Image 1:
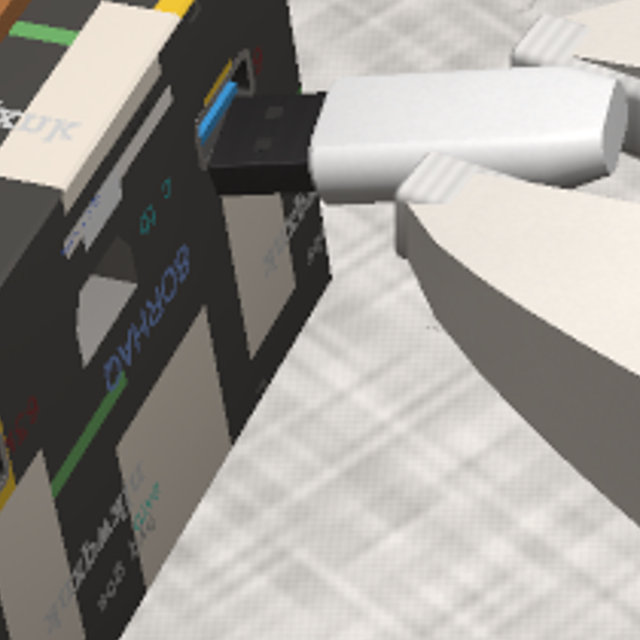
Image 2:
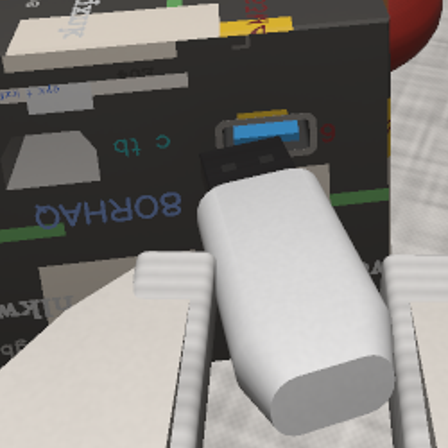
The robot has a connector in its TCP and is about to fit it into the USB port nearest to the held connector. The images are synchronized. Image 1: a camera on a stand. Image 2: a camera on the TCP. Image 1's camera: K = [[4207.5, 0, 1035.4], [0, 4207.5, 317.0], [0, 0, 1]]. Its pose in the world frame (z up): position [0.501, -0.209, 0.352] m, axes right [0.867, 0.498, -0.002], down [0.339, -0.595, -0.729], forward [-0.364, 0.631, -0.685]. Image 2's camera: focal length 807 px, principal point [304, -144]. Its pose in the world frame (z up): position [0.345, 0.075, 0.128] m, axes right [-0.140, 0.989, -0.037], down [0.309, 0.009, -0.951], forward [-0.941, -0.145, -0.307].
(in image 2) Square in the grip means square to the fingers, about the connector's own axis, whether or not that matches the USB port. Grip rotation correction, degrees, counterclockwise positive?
-6°
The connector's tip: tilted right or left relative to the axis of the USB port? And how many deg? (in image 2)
Left, 10°
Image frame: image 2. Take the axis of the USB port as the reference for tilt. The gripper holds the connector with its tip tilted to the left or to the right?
The tip is tilted to the left.
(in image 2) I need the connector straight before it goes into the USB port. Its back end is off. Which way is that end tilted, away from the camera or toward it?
Toward the camera.
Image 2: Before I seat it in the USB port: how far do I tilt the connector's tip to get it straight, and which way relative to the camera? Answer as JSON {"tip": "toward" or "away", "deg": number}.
{"tip": "toward", "deg": 8}
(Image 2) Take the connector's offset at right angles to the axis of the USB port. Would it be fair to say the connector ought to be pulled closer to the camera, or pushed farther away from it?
pulled
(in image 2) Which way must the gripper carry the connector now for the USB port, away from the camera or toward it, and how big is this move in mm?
Toward the camera, 1.8 mm.
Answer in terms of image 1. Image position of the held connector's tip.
[224, 146]
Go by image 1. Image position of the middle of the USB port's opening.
[224, 109]
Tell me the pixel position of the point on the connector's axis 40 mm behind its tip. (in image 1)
[577, 128]
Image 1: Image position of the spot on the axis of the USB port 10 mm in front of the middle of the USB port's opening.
[309, 124]
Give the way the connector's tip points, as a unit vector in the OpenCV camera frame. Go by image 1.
[-0.98, 0.04, 0.17]
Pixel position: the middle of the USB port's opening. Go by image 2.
[266, 137]
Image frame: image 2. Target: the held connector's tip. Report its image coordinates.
[241, 157]
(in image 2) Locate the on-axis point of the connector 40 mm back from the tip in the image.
[320, 361]
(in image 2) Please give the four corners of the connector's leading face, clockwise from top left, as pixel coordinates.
[198, 152], [279, 134], [282, 162], [201, 181]
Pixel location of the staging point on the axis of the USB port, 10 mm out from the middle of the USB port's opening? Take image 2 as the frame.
[271, 184]
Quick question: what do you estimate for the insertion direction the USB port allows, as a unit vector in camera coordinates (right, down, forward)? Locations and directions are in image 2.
[-0.11, -0.30, 0.95]
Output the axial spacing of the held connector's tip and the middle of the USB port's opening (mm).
1.4 mm
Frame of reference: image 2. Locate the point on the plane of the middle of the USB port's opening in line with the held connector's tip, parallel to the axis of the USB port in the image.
[240, 151]
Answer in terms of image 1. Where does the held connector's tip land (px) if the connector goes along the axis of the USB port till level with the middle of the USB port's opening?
[212, 144]
